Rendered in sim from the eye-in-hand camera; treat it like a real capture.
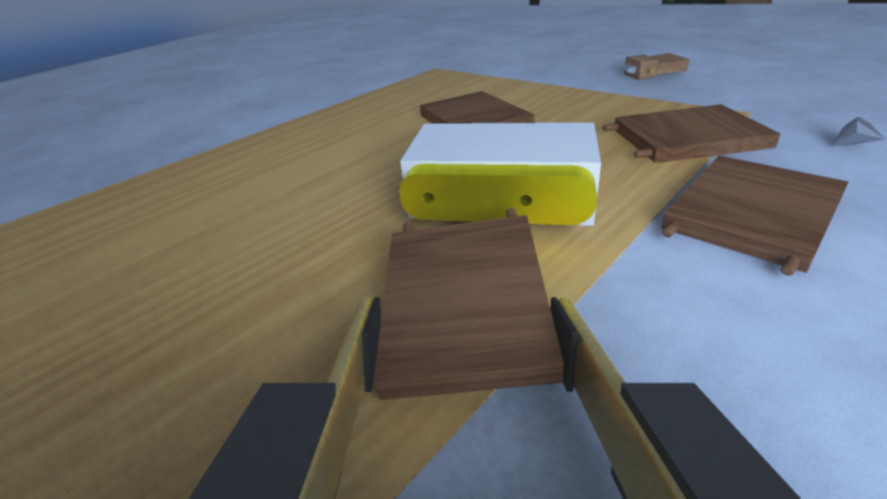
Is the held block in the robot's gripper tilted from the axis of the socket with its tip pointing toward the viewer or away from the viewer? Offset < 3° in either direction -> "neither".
neither
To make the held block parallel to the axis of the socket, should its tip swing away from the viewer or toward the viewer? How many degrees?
Away, 1°
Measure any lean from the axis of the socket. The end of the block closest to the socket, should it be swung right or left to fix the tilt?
It should be swung right.
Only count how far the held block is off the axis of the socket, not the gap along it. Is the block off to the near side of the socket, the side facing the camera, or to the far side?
far
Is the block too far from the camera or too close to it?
Too far from the camera, by 2 mm.
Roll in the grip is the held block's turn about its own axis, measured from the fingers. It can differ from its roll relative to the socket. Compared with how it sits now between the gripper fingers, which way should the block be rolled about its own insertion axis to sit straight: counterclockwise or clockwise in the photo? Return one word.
clockwise
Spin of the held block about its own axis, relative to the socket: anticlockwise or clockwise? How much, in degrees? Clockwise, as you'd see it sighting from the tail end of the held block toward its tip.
Anticlockwise, 4°
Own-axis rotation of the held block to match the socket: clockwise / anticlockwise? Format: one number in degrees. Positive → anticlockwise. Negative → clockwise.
-4
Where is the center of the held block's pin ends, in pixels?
(459, 218)
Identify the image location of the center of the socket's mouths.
(476, 199)
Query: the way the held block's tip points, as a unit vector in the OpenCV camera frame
[0.00, -0.62, 0.78]
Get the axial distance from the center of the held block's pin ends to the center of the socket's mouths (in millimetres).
14 mm
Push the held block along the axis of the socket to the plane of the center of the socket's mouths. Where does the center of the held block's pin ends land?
(464, 200)
